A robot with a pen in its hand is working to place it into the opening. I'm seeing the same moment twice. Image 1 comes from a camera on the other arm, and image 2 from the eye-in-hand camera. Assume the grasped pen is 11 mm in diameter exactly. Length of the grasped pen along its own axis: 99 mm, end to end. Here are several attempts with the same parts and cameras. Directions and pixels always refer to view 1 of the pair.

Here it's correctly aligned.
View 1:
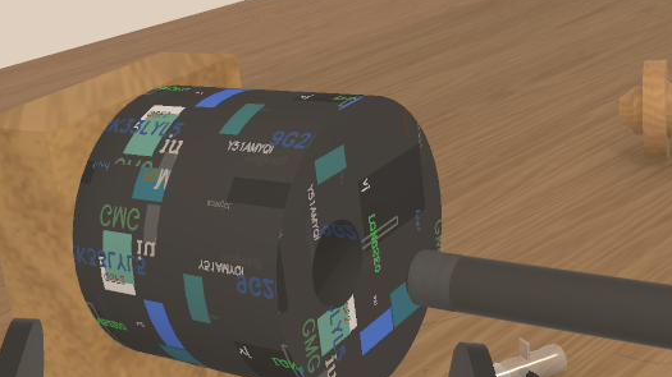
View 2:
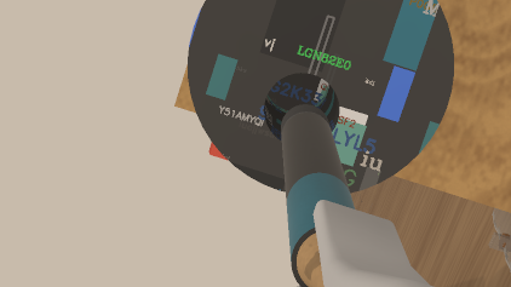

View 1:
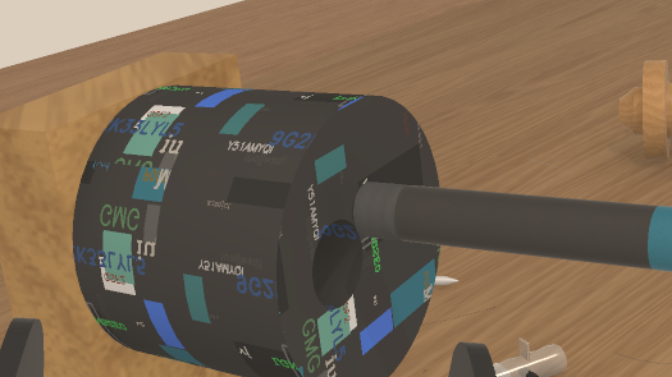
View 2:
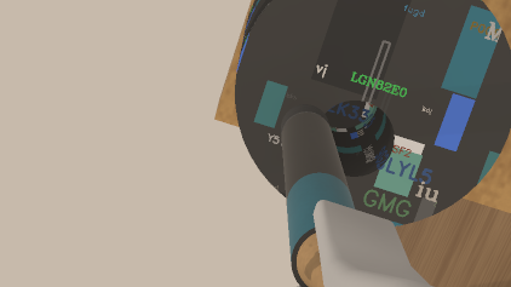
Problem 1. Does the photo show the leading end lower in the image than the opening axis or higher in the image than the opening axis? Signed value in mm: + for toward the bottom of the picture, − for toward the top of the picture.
-11.8
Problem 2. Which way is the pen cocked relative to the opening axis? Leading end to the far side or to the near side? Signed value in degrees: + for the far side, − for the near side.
-3
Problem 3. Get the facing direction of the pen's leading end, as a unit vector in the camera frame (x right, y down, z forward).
[-0.84, -0.06, 0.54]
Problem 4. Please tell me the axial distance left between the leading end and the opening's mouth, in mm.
7.1

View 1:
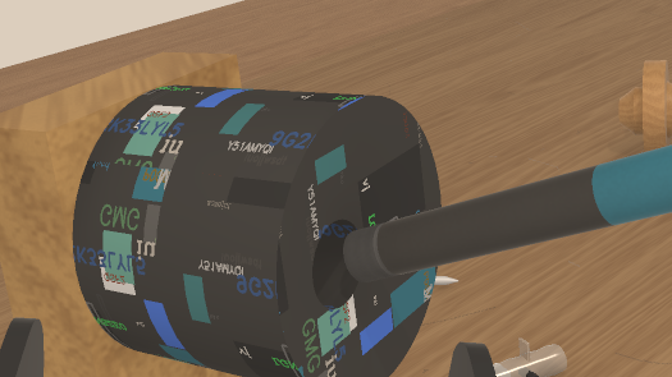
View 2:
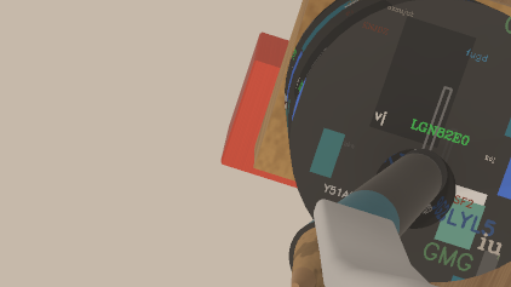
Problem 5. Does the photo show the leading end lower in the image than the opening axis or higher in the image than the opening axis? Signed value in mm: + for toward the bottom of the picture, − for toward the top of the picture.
-2.0
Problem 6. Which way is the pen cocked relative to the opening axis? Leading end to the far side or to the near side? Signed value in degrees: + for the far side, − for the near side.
+9
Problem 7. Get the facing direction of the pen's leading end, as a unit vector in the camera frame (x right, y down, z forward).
[-0.73, 0.25, 0.64]
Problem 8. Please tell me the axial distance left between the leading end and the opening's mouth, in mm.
1.7

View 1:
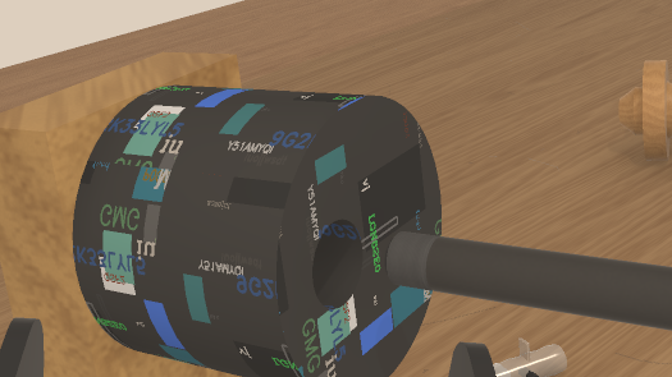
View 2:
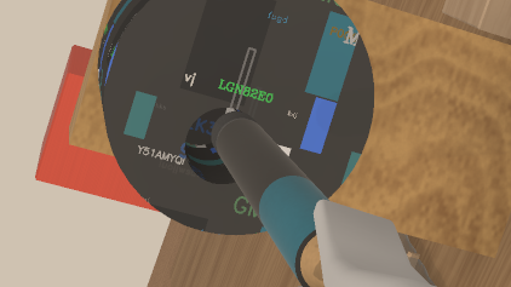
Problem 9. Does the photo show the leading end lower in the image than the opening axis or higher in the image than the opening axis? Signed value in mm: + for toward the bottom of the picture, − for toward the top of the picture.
-3.1
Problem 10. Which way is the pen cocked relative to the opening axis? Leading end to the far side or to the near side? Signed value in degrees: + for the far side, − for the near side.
0
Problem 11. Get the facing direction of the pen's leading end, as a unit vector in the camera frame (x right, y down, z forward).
[-0.81, -0.08, 0.58]
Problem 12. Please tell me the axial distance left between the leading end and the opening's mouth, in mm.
10.9

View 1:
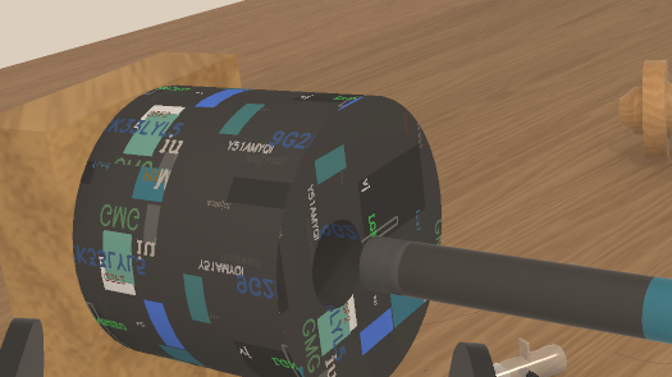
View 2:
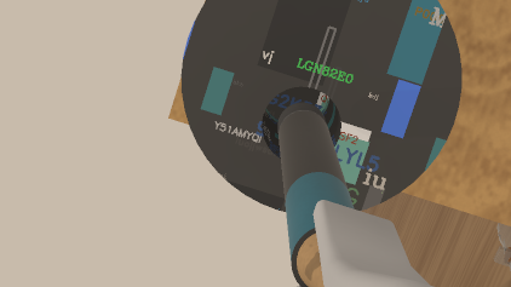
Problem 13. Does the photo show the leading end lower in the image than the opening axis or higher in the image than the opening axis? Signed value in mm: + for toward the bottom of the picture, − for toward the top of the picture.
-1.4
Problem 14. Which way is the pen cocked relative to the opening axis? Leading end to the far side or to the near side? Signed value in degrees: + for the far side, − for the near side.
0
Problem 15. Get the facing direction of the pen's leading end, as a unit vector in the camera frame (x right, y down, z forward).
[-0.81, -0.08, 0.58]
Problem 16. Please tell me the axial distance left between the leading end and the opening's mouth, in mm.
6.7

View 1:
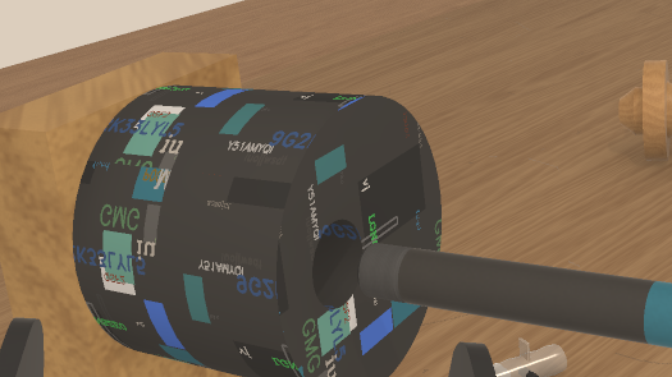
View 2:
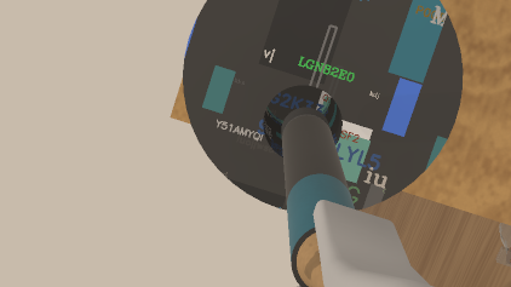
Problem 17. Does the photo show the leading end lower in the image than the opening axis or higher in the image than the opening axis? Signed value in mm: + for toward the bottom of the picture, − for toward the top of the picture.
0.0
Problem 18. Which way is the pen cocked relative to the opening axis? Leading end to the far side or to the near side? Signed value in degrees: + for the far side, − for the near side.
0
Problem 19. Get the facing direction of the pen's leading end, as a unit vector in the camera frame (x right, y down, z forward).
[-0.82, -0.07, 0.57]
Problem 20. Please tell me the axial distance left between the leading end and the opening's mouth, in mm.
7.2
